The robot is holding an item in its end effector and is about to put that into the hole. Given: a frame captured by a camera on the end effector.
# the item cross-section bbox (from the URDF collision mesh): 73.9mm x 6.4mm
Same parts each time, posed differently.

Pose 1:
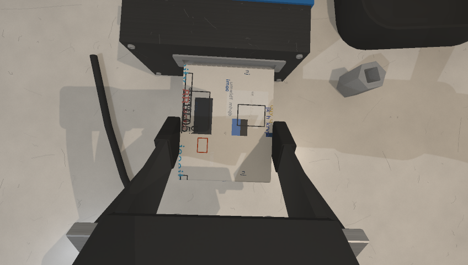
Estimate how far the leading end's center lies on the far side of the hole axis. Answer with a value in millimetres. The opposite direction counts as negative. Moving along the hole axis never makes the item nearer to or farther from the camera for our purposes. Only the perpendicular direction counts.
0
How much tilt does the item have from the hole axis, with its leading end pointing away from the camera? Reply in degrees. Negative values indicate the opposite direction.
0
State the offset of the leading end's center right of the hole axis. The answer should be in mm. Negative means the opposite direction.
0
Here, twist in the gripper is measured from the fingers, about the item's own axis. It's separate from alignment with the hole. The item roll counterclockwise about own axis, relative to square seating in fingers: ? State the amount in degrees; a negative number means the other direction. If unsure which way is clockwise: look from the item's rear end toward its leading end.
0
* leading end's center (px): (229, 67)
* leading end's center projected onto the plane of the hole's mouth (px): (229, 64)

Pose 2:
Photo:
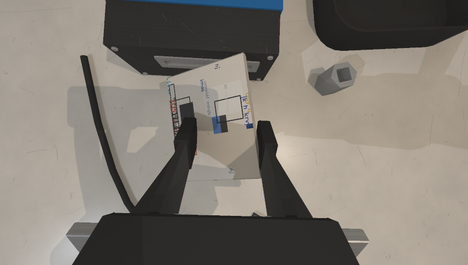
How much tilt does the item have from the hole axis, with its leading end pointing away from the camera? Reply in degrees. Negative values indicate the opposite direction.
+2
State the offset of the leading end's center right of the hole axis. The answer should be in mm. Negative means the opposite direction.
-5
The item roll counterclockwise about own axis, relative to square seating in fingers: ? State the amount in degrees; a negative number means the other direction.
+27
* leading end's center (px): (203, 67)
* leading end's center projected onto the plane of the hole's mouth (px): (203, 59)

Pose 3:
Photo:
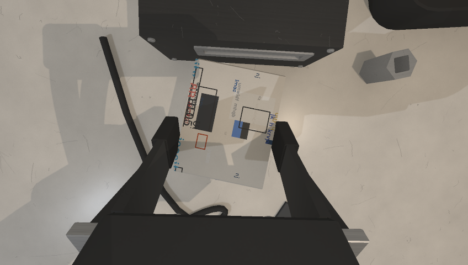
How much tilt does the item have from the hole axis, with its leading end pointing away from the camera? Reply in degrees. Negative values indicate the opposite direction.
+8
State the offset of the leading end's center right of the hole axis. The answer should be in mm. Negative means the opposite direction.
-9
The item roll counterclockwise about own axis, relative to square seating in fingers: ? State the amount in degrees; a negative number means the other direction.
+3
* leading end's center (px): (240, 67)
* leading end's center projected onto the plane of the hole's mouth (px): (241, 56)

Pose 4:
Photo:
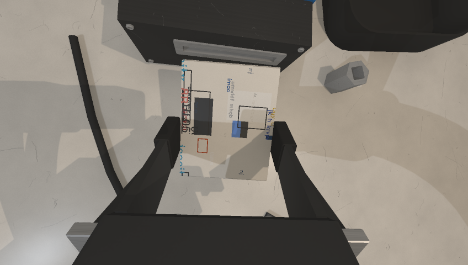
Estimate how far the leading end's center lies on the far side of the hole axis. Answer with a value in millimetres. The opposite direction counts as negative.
-12
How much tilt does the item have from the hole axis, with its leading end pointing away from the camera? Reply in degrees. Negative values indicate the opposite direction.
-15
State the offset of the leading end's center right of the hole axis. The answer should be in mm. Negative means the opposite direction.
+1
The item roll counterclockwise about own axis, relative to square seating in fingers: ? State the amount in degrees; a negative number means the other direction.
0
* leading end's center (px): (231, 63)
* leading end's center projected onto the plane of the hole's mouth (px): (232, 47)

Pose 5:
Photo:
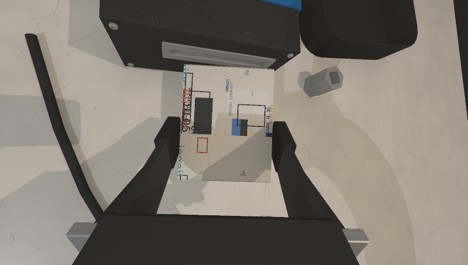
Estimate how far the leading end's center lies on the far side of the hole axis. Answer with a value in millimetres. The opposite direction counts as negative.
+5
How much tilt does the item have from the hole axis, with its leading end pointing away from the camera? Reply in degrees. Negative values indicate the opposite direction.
-2
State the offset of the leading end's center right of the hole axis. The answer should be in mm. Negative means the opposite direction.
+7
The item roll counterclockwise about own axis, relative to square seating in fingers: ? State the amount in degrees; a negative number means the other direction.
0
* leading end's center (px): (229, 67)
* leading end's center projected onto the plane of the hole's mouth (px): (229, 62)

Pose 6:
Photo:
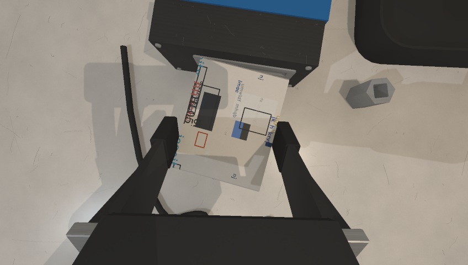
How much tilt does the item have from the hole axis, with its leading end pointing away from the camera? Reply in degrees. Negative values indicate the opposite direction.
0
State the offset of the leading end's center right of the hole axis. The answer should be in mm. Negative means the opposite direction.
+1
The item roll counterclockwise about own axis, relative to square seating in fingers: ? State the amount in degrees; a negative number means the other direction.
+4
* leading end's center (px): (244, 68)
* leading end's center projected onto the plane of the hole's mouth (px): (245, 62)

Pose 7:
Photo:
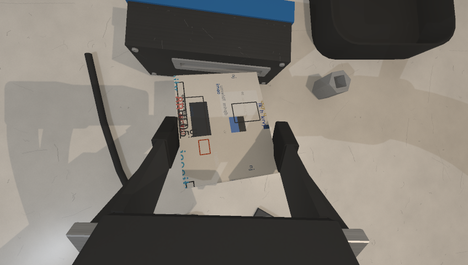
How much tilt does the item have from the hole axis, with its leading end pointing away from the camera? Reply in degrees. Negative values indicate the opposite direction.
+15
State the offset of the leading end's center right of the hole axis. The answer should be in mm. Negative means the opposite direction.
-5
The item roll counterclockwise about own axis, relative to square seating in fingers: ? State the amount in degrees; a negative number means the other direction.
-7
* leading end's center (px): (216, 74)
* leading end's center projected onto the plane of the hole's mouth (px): (216, 65)

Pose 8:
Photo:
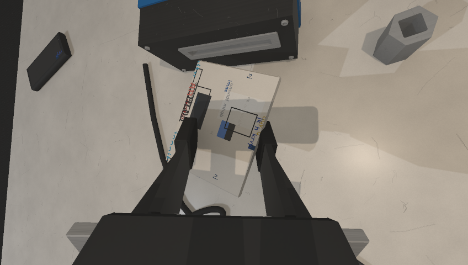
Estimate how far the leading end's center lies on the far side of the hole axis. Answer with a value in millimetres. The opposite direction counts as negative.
-12
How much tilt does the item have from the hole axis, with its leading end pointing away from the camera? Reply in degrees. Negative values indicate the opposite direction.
-6
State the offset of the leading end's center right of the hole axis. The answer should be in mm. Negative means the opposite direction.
+9
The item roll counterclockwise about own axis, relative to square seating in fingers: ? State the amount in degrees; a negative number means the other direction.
+26
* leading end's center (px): (236, 68)
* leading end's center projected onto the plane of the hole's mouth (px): (237, 42)
